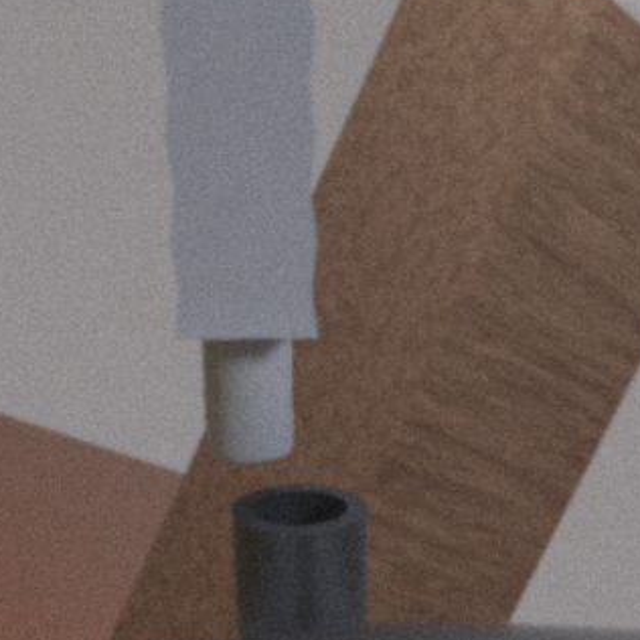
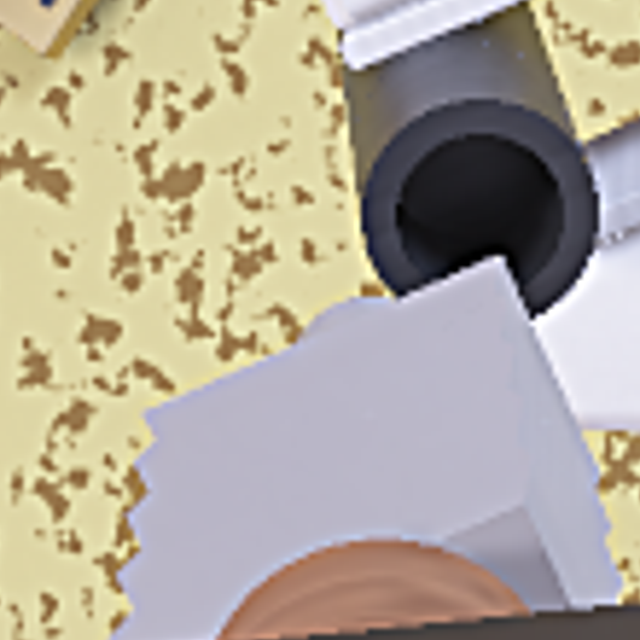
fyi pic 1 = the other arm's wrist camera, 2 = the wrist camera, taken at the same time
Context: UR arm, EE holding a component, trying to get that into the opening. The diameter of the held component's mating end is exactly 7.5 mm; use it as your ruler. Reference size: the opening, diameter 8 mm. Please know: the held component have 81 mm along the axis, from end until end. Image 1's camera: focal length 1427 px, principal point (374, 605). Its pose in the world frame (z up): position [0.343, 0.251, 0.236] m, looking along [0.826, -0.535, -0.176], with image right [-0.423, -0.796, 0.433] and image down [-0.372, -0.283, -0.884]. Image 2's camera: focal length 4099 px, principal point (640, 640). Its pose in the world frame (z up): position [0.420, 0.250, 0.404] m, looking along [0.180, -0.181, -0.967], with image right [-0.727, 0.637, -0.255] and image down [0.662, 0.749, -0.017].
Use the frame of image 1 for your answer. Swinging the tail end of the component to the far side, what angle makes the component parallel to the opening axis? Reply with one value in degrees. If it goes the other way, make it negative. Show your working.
If it were straight, the component would be seen about 71° from end-on
It's seen about 72° from end-on
Its tail end leans 72 - 71 = 1° to the far side, so its tip points to the near side
So: -1
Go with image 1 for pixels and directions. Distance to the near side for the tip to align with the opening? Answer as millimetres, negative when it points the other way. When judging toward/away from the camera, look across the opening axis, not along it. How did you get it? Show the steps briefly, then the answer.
Image 1: tip at (249, 449), opening at (299, 507)
Image 2: tip at (370, 370), opening at (480, 216)
Let g be the gap along the axis, d the offset away from image 1's camera, and s the offset to the right in image 1
s ≈ -4.1 mm
In image 1 it looks 5.1 mm out along the axis: 0.93 g + 0.36 d + 0.01 s = 5.1
In image 2 it looks -6.7 mm across the axis (right is positive): -0.99 d - 0.17 s = -6.7
Solving: g = 2.6 mm, d = 7.5 mm
So: +7.5
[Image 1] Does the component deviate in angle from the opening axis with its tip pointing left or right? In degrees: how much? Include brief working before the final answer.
Tip at (249, 449)
30 mm back along its center line: (239, 81)
If it were straight, that would be at (235, 82)
The difference has a component of 3.2 px right
At about 12.87 px/mm, that's 3.2 / 12.87 = 0.2 mm
Its tail end leans asin(0.2 / 30) = 0° that way
So: 0°
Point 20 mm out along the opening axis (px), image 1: (294, 264)
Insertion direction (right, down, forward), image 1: [0.00, 0.91, 0.42]
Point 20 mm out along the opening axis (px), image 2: (507, 329)
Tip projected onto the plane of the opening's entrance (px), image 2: (368, 355)
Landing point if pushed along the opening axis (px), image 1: (250, 477)
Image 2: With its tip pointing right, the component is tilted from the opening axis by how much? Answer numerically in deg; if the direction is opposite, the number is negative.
+1
